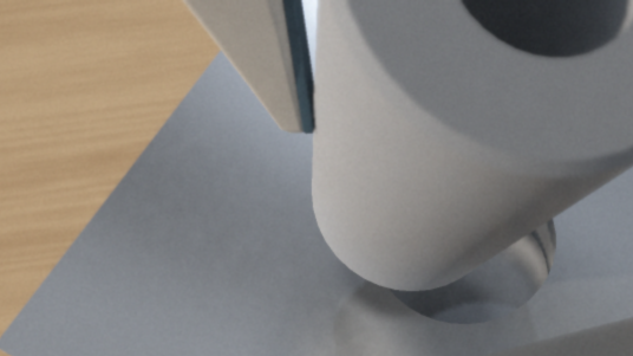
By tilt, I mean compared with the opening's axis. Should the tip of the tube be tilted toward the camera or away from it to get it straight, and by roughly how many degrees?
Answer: Toward the camera, 18°
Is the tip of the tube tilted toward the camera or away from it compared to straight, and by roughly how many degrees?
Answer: Away from the camera, 18°
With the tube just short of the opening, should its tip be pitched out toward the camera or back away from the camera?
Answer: Out toward the camera
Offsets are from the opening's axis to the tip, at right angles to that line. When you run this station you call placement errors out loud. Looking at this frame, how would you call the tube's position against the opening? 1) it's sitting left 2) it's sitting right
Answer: 1
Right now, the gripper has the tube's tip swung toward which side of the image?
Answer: Left
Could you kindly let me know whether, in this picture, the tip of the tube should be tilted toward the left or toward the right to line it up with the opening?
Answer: The tip should be tilted toward the right.
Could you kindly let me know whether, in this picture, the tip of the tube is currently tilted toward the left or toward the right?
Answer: The tip is tilted toward the left.
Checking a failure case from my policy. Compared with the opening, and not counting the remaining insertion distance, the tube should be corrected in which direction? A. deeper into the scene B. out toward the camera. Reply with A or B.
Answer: B
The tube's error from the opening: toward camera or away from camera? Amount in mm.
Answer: Away from camera, 3.9 mm.
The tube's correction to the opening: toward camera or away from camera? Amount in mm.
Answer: Toward camera, 3.9 mm.
